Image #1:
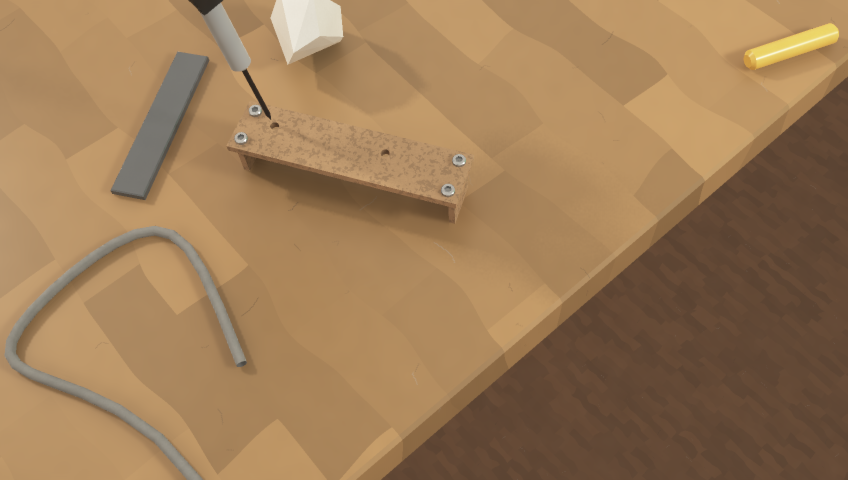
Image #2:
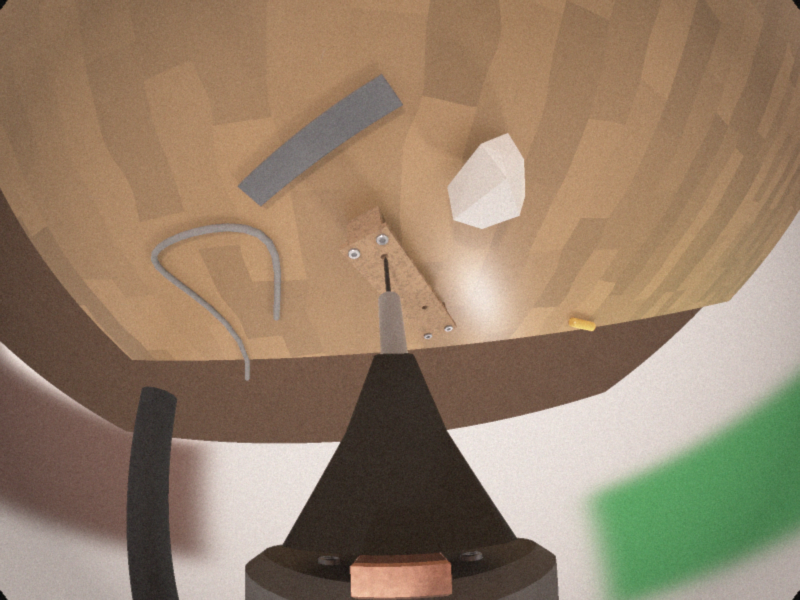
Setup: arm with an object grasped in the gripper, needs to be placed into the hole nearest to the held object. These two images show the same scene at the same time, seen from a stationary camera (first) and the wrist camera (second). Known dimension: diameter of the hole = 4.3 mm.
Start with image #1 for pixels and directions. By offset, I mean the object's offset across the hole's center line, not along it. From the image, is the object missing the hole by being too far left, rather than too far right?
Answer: Yes
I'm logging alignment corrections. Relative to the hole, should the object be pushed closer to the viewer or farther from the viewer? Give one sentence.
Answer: It should be pushed closer to the viewer.
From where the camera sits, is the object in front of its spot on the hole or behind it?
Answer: behind
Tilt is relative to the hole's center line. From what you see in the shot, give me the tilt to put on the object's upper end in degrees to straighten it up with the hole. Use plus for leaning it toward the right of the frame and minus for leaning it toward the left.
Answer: 8.4°
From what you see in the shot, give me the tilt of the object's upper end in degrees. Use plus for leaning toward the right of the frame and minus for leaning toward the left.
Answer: -8.4°
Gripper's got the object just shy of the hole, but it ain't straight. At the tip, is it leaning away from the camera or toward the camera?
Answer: Toward
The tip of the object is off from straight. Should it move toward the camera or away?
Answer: away
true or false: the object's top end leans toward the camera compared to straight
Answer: false
